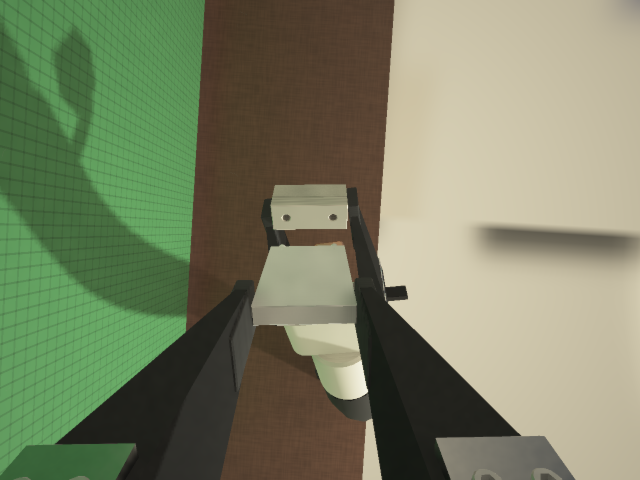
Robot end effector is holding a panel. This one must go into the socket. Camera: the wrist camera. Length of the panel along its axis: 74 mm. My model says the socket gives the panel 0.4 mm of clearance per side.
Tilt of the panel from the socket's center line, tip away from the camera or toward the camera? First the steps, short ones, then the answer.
If it were straight, the panel would be seen about 40° from end-on
It's seen about 21° from end-on
Its tail end leans 40 - 21 = 19° toward the camera, so its tip points away from the camera
So: away

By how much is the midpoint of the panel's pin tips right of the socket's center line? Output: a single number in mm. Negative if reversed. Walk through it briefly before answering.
Tip at [308, 247], socket at [309, 217]
Gap along the axis ≈ 29.2 mm
Pushed straight in, it lands at [309, 218]
Its miss has a component of 0.2 px right
Scale that way ≈ 1.55 px/mm
Offset = 0.2 / 1.55 = 0.1 mm
So: 0.1

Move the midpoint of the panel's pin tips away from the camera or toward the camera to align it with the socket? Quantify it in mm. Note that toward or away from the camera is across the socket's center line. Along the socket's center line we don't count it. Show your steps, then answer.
Tip at [308, 247], socket at [309, 217]
Gap along the axis ≈ 29.2 mm
Pushed straight in, it lands at [309, 218]
Its miss has a component of 0.3 px away from the camera
Scale that way ≈ 1.27 px/mm
Offset = 0.3 / 1.27 = 0.2 mm
So: toward, 0.2 mm

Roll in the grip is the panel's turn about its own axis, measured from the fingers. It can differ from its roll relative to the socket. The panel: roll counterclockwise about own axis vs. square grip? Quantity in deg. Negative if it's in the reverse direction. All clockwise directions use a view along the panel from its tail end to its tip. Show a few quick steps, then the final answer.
Across its tip, its midline runs from [278, 247] to [337, 246]
Square in the fingers, that would run from [278, 247] to [337, 246]
So it's rolled about 0°
So: 0

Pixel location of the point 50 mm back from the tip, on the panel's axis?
[305, 286]

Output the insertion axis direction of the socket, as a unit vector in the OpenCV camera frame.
[0.02, -0.61, 0.79]

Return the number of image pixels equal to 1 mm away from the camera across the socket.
1.3

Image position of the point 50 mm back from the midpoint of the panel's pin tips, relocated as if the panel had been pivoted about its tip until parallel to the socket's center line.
[304, 314]

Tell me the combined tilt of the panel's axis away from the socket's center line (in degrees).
19°
